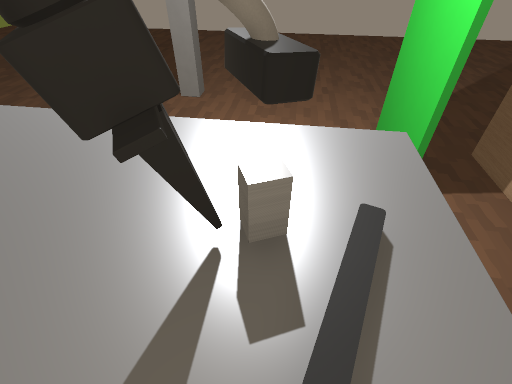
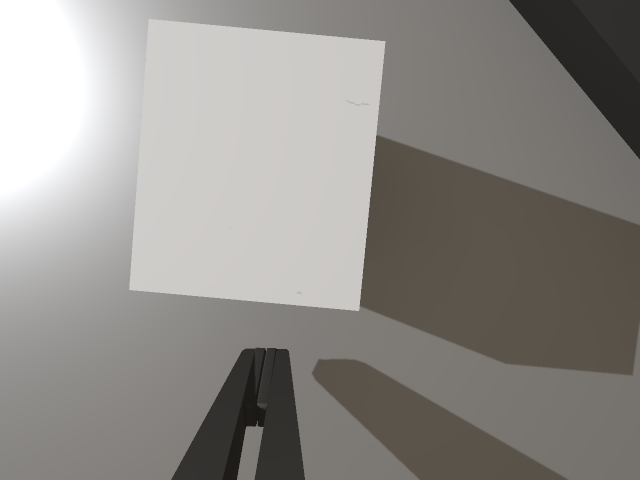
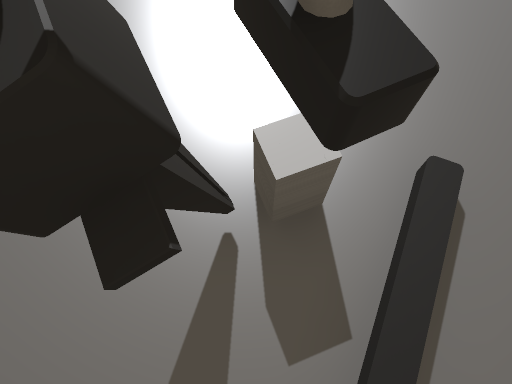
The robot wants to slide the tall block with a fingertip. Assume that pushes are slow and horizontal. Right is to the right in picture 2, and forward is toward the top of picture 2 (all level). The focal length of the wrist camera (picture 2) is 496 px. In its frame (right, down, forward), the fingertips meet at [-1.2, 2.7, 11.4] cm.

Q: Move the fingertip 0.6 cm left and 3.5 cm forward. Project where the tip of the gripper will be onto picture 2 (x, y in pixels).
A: [240, 201]

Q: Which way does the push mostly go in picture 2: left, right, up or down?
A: up

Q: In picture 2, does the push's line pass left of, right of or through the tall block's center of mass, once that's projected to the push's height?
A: Left of it

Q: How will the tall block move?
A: It slides, and turns clockwise by about 15° (seen from above).

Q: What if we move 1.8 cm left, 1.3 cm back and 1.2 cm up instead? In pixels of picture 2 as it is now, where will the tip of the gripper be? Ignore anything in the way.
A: [172, 437]
